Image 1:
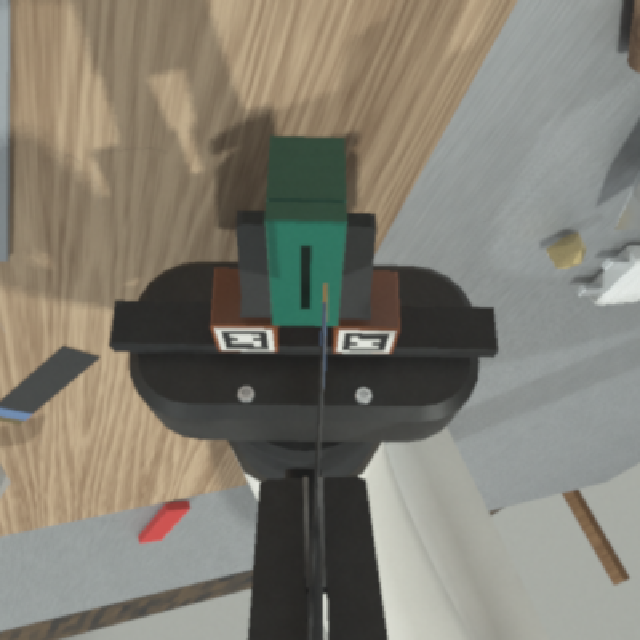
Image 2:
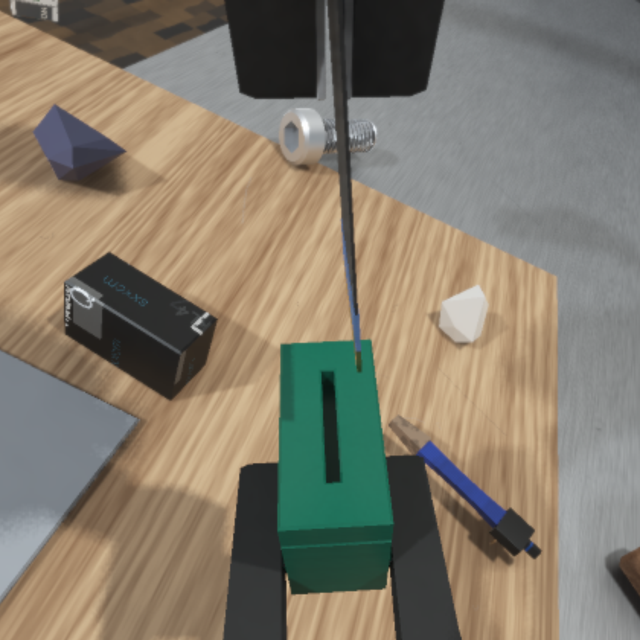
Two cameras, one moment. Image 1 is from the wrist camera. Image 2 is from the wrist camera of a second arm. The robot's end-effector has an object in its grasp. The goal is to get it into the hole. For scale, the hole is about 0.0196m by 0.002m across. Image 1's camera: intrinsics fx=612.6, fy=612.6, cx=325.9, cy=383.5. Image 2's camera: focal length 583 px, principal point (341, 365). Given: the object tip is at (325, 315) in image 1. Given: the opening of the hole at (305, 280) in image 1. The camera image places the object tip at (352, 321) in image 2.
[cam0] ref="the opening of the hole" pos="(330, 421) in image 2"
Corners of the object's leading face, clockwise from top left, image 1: (323, 283), (327, 284), (326, 342), (323, 342)
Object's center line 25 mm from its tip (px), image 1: (319, 440)
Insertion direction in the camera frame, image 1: [0.00, -0.87, 0.50]
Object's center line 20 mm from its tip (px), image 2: (344, 190)
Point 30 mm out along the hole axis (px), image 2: (321, 256)
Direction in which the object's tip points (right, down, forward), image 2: [0.06, 0.65, 0.76]
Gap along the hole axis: 13.5 mm
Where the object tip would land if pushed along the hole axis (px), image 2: (352, 384)
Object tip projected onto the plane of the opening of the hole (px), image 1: (325, 258)
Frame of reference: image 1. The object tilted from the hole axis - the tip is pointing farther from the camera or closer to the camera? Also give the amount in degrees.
0 deg
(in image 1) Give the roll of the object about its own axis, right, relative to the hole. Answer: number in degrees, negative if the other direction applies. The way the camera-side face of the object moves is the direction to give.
-1
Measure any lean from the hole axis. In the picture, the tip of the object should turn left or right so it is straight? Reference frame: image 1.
left
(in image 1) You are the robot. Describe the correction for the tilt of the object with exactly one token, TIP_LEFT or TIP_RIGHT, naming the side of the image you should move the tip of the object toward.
TIP_LEFT
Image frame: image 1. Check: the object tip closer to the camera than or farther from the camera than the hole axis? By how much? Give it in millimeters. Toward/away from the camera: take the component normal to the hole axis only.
6.6 mm closer
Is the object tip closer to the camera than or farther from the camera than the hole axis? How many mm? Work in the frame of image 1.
6.6 mm closer
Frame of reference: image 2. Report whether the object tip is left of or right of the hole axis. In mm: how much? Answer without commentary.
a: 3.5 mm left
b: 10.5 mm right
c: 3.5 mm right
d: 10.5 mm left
c
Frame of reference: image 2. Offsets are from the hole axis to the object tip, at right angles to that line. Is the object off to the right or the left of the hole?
It's off to the right.
